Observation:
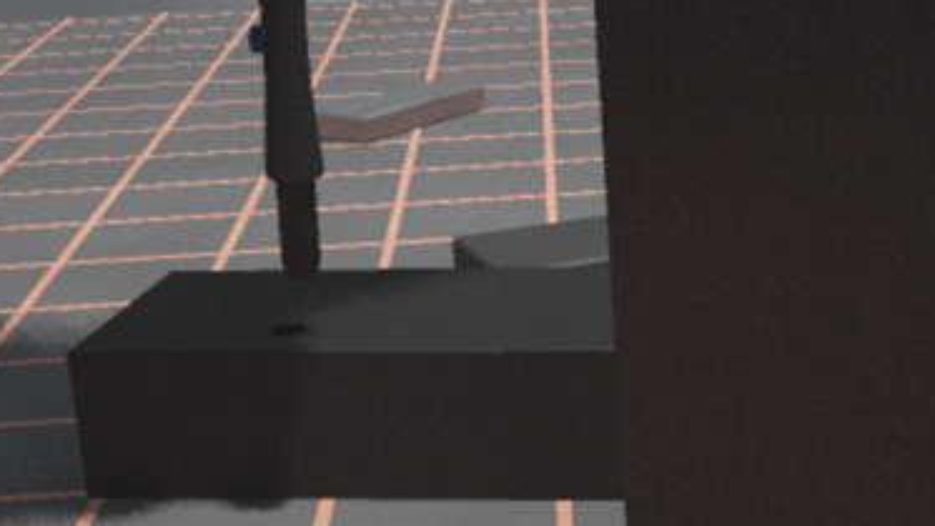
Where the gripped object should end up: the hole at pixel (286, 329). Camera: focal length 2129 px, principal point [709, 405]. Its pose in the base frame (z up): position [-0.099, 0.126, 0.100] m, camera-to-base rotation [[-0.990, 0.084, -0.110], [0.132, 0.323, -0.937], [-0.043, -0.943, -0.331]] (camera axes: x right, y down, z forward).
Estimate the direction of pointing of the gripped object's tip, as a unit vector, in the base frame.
[0.04, -0.10, -0.99]
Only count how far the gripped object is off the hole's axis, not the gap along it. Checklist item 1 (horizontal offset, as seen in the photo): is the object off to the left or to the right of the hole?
Right
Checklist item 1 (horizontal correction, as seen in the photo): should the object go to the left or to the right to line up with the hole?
Left
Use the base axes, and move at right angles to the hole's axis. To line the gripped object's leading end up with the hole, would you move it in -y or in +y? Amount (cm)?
1.85 cm -y
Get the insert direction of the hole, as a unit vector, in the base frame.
[0.00, 0.00, -1.00]
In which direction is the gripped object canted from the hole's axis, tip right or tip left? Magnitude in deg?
1.9° left
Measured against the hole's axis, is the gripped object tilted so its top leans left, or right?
right
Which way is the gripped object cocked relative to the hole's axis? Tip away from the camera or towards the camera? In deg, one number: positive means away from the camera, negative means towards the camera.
+6.1
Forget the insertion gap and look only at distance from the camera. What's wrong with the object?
Too close to the camera.
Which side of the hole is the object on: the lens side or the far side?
the lens side
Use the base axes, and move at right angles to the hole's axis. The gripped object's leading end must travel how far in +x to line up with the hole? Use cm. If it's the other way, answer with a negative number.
+0.41
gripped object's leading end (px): [302, 275]
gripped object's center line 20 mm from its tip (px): [290, 113]
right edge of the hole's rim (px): [307, 327]
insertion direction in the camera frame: [0.04, 0.94, 0.33]
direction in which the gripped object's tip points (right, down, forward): [-0.01, 0.91, 0.42]
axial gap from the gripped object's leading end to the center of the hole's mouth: 1.21 cm
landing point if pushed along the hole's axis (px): [312, 371]
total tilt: 6.4°
